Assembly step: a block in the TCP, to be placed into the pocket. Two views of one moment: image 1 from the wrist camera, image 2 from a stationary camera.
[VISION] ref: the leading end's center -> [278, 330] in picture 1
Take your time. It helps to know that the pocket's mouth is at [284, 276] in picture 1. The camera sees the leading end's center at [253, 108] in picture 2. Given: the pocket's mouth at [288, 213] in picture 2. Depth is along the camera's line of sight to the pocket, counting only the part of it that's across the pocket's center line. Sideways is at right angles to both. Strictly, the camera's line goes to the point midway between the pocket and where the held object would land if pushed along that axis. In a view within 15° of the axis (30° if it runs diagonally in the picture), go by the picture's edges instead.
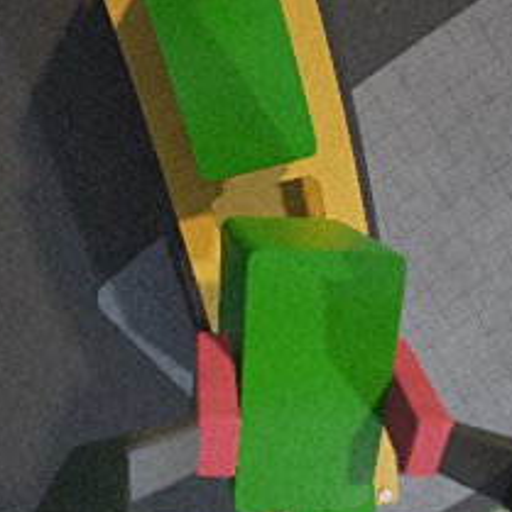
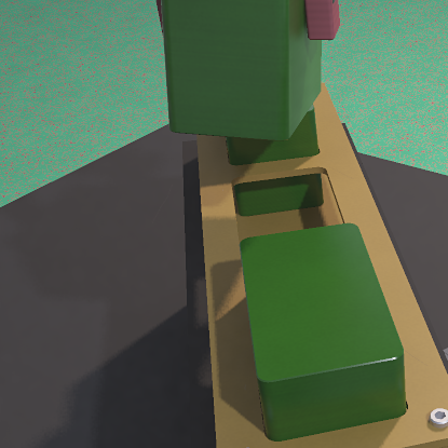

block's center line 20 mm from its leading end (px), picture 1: [297, 360]
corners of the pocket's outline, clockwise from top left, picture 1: [208, 199], [316, 173], [349, 345], [255, 367]
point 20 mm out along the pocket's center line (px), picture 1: [295, 305]
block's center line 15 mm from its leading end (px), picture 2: [251, 55]
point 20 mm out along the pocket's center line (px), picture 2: [280, 154]
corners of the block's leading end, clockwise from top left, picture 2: [166, 132], [225, 82], [322, 90], [287, 142]
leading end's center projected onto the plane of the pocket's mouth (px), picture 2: [268, 213]
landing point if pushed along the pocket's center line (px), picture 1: [264, 275]

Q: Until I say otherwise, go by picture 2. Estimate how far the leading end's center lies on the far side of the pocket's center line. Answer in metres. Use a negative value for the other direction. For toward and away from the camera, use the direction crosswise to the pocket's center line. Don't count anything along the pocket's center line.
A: 0.002

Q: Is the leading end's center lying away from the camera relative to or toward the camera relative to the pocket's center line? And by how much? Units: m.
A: 0.002 m away

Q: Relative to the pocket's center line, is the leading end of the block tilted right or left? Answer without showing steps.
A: left

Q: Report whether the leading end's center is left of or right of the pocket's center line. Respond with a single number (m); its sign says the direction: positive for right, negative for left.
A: -0.006

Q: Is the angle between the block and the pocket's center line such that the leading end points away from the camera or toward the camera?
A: toward

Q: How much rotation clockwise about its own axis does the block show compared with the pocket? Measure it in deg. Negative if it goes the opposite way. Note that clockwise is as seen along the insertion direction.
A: 17
